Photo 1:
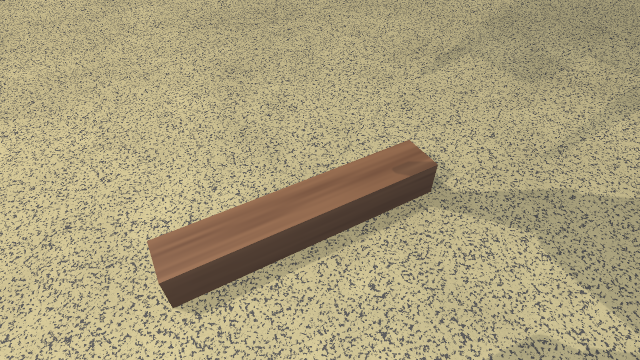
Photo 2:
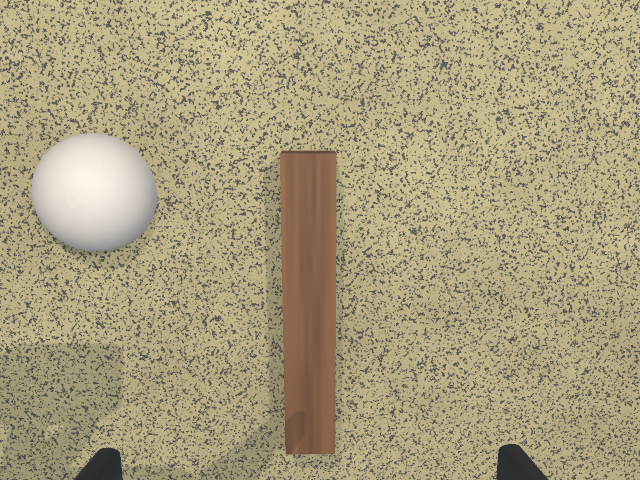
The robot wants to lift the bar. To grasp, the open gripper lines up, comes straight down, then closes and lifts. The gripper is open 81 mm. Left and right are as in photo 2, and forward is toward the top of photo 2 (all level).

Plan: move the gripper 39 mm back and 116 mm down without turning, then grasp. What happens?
It's held firmly, and lifts cleanly.
